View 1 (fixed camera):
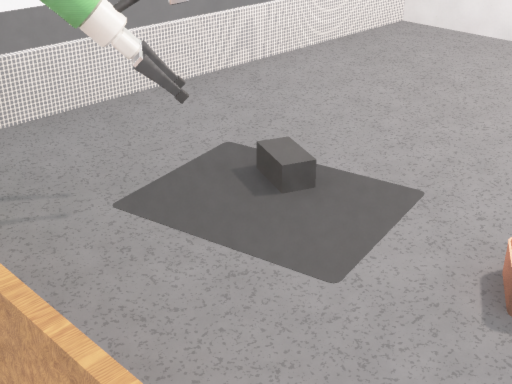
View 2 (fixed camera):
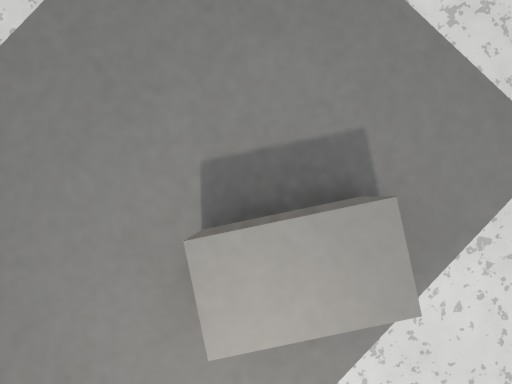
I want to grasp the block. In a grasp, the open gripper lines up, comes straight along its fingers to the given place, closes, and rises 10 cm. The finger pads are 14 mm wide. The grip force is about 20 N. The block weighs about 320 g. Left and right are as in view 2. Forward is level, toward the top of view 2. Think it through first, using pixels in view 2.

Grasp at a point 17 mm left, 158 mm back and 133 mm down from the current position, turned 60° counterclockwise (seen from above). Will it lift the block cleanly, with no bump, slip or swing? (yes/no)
Open fingertips: [174, 292] and [225, 206]
Their height above the table: 44 mm
Way in: clear.
The fingers overlap it by 12 mm from their tips.
They meet a corner or a slope.
That's too steep for friction to hold.
Answer: no
